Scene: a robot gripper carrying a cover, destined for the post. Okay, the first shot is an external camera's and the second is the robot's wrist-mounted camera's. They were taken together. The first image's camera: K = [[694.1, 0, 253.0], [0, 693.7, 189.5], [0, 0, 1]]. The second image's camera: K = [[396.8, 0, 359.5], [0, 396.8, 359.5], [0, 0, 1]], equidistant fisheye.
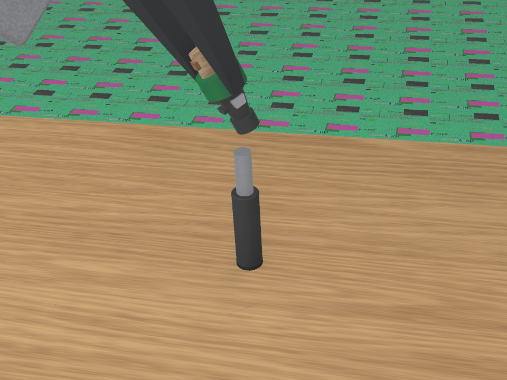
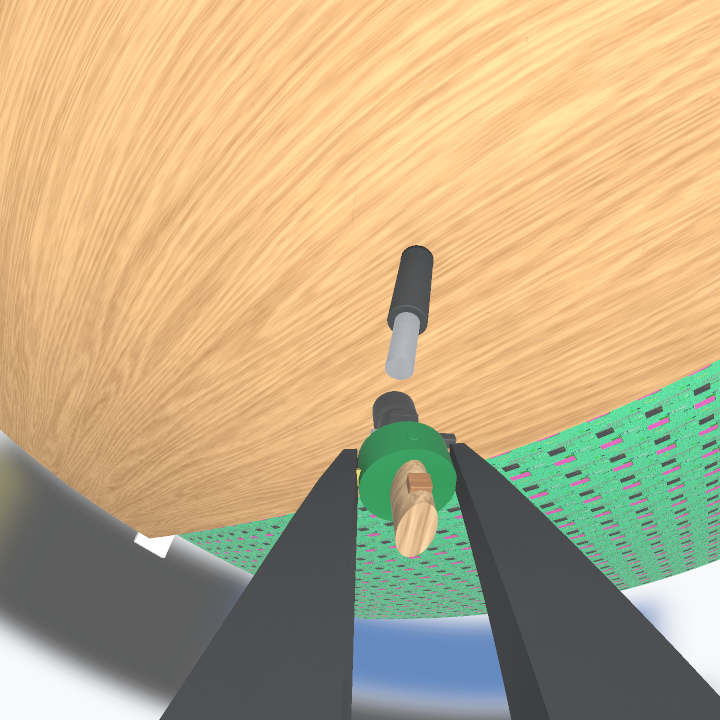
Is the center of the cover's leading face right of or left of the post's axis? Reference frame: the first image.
Right
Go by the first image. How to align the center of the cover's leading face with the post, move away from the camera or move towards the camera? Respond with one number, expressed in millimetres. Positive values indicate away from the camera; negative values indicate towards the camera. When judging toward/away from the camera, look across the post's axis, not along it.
-3.1
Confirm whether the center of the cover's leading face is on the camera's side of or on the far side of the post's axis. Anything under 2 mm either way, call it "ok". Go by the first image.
Far side
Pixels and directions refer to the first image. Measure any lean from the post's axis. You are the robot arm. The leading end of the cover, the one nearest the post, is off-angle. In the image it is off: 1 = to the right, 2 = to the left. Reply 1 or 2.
1
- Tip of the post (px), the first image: (242, 151)
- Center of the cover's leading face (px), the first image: (248, 126)
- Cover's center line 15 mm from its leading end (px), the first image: (237, 107)
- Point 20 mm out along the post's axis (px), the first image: (240, 123)
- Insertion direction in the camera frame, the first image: [0.05, 0.83, 0.55]
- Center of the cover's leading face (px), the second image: (393, 409)
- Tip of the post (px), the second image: (399, 369)
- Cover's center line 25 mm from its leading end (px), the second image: (401, 450)
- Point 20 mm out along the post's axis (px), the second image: (392, 408)
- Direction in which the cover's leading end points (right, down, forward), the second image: [-0.03, -0.40, 0.92]
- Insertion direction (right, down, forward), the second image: [0.19, -0.67, 0.72]
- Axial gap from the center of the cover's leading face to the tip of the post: 15.5 mm
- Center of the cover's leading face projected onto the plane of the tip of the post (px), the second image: (398, 379)
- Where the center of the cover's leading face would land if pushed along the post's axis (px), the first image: (249, 148)
